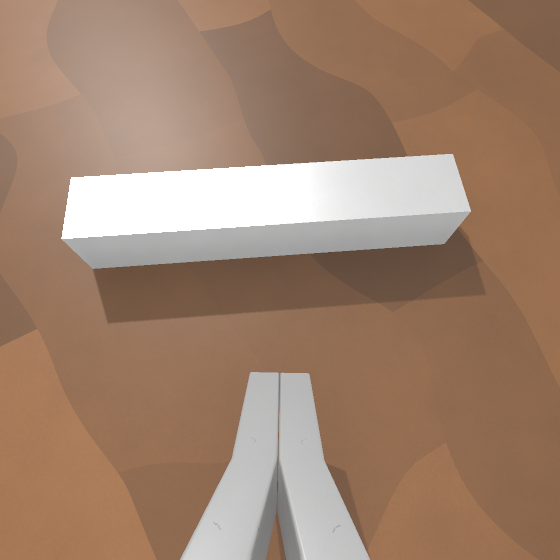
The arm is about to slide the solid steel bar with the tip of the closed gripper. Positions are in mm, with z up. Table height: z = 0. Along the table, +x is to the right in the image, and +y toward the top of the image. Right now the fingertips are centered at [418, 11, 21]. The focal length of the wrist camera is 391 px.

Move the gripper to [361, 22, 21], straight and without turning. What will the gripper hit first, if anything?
Nothing
